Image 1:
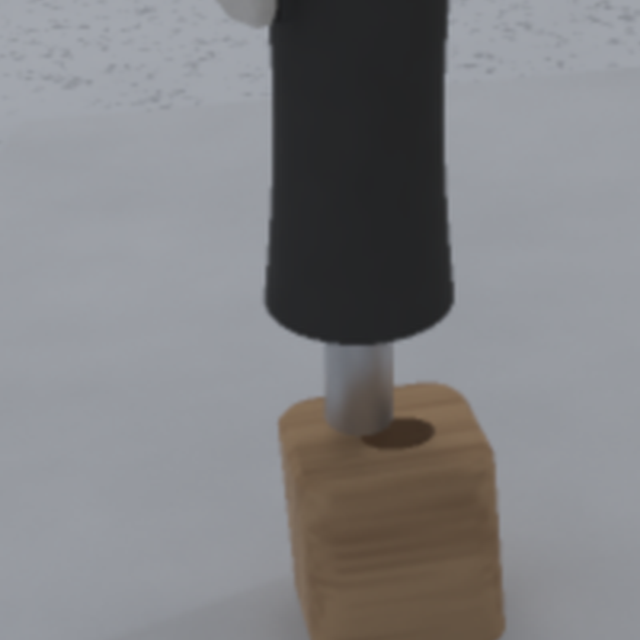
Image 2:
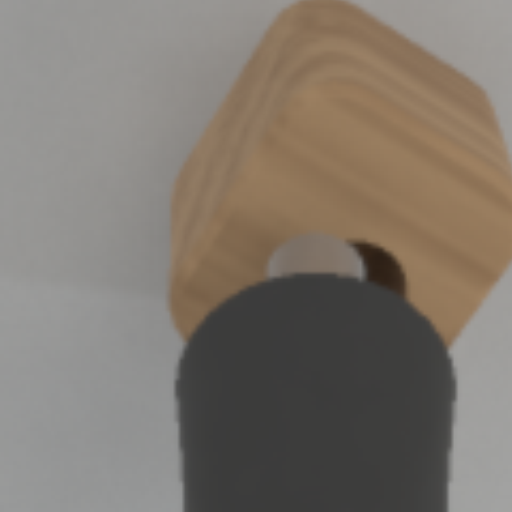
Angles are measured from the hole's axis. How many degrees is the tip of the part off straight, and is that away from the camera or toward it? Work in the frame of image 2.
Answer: 9.2°, toward the camera
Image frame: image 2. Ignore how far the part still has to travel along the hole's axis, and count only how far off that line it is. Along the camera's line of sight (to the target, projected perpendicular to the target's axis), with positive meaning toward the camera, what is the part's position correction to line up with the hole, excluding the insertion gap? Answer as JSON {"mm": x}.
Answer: {"mm": -3.0}
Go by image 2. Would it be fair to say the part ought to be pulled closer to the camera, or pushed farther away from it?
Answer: pushed
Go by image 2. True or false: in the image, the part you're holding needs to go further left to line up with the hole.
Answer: False
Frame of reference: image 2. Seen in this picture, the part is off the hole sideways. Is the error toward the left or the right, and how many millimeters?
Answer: Toward the left, 2.9 mm
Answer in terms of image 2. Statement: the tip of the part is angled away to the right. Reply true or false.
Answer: true
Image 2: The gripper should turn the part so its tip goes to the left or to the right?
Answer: So the tip goes to the left.
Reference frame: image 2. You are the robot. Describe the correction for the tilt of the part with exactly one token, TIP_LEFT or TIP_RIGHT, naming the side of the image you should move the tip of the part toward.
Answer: TIP_LEFT
